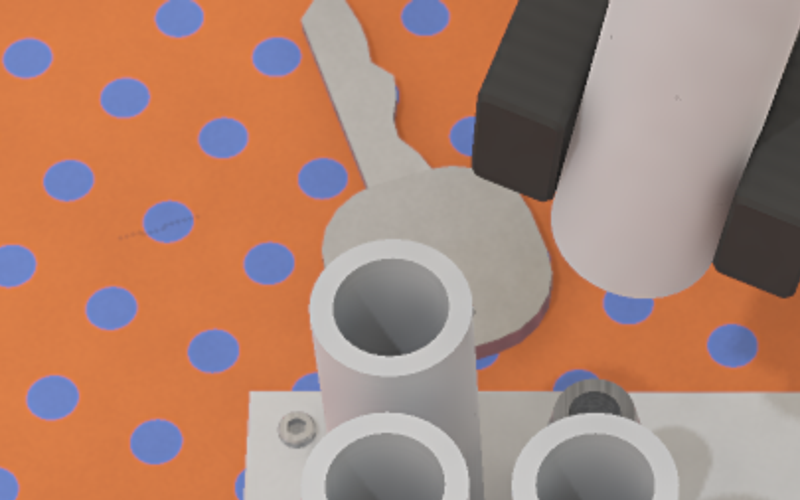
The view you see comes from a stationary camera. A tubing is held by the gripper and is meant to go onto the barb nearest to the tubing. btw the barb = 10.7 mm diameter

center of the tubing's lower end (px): (634, 228)
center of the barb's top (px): (594, 413)
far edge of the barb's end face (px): (595, 378)
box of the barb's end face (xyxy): [553, 378, 635, 448]
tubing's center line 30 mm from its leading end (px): (700, 25)
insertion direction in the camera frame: [-0.04, 0.46, 0.89]
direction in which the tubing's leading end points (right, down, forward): [-0.21, 0.46, 0.86]
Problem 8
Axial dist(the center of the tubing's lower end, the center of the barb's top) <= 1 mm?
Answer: no
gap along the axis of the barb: 34.8 mm
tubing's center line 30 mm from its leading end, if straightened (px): (639, 22)
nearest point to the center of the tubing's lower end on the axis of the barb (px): (595, 218)
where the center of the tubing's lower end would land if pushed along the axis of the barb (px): (629, 423)
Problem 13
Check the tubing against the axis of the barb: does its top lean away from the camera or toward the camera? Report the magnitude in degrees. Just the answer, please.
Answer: 0 degrees
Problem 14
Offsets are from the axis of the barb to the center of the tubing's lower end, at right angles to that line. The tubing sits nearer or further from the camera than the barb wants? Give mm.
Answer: Nearer, 1.1 mm.
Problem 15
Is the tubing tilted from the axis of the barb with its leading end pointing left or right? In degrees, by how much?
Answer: left, 10 degrees
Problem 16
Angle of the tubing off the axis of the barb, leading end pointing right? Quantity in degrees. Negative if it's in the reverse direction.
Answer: -10
